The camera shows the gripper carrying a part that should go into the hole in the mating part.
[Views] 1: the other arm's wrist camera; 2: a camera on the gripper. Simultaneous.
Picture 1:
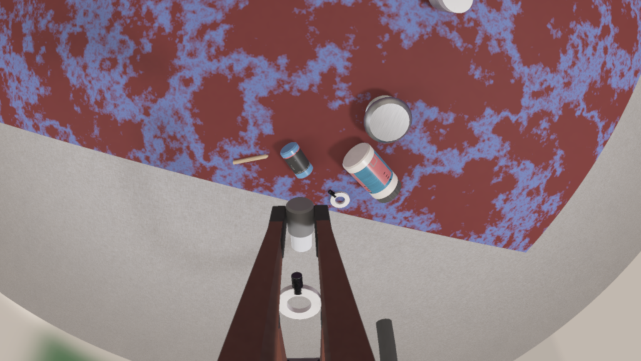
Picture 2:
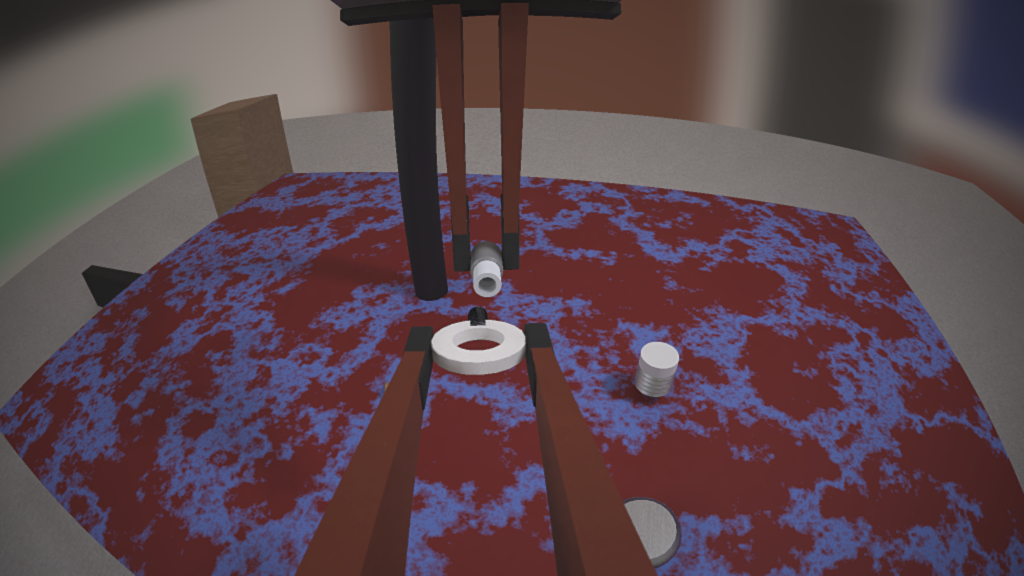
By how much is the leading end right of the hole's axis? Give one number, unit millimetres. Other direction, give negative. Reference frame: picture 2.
-4
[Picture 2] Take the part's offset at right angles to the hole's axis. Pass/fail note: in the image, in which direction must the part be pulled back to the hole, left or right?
Right
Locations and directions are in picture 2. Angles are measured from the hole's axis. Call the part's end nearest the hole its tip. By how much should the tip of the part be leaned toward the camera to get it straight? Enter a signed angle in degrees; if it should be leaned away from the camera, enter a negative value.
11°
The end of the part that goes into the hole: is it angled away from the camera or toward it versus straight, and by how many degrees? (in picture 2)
Away from the camera, 11°
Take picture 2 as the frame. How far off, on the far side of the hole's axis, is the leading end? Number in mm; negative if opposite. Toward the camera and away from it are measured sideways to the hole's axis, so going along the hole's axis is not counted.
-2
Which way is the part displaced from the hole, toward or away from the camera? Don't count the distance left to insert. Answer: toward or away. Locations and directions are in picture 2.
toward
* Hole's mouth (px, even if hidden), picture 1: (301, 244)
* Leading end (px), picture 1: (296, 275)
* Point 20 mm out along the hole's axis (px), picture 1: (302, 265)
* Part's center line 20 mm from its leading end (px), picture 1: (298, 296)
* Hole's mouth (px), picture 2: (487, 285)
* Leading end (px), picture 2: (477, 314)
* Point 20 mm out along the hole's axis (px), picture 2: (488, 309)
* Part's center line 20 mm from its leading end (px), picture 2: (478, 336)
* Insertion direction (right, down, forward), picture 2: [-0.06, -0.52, 0.85]
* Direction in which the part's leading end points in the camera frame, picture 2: [-0.07, -0.35, 0.93]
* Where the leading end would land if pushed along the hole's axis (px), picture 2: (477, 281)
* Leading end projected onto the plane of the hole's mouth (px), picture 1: (294, 247)
